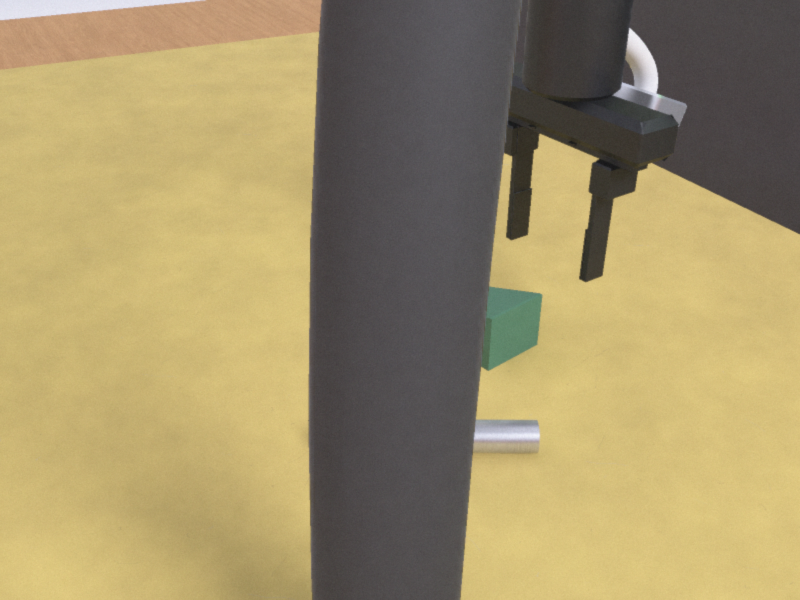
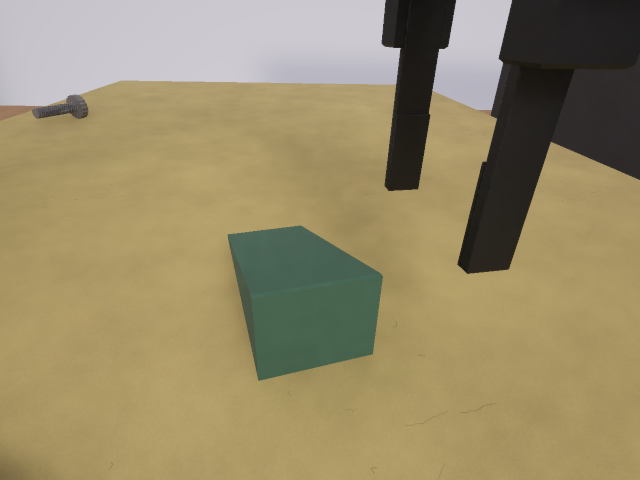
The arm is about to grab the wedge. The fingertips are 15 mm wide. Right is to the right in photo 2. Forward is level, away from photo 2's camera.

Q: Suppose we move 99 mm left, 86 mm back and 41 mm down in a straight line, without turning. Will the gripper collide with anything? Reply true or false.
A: true
